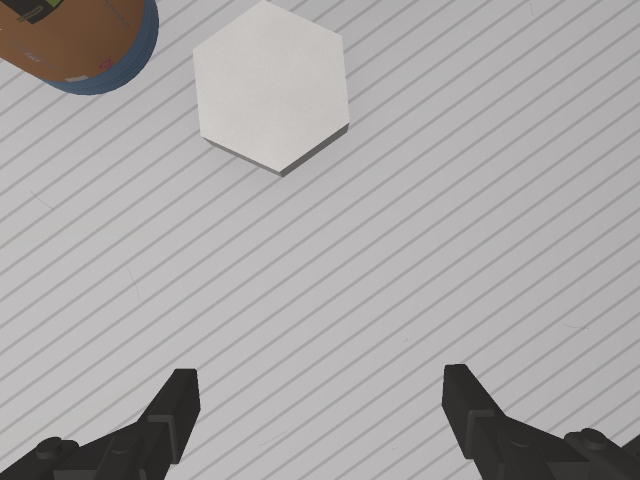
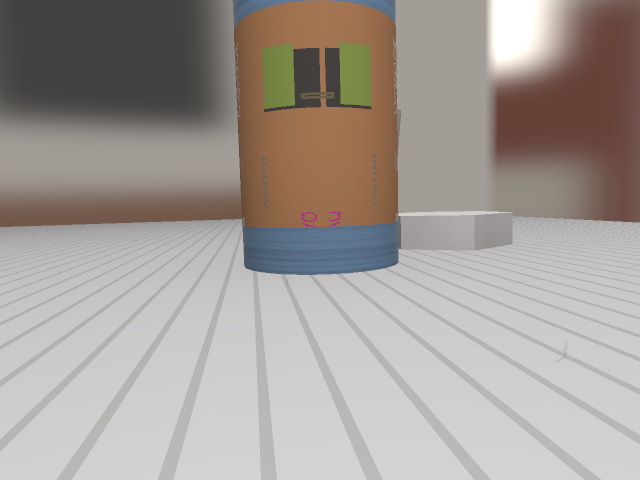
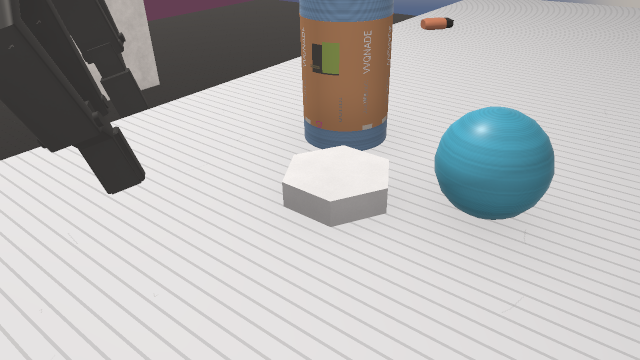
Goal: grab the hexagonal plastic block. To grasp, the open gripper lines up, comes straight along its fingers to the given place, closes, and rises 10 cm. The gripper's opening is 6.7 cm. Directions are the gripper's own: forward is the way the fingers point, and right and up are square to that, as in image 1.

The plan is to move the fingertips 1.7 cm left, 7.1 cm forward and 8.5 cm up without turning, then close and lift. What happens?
It's held firmly, and lifts cleanly.
